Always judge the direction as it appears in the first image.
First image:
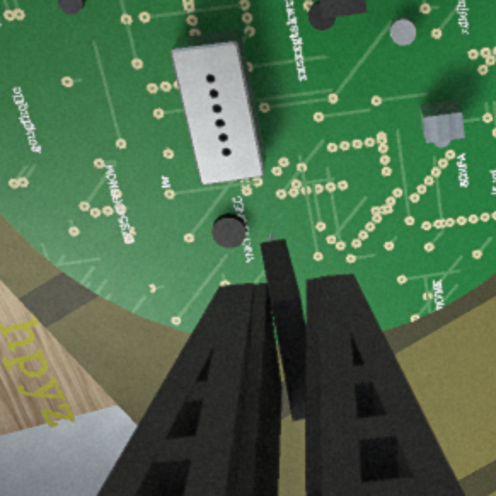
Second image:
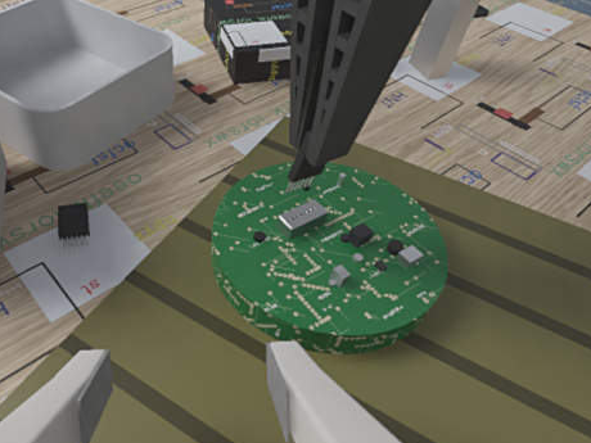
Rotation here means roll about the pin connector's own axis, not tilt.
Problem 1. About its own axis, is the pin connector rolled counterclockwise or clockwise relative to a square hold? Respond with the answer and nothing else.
counterclockwise
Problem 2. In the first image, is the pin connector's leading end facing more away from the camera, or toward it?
away
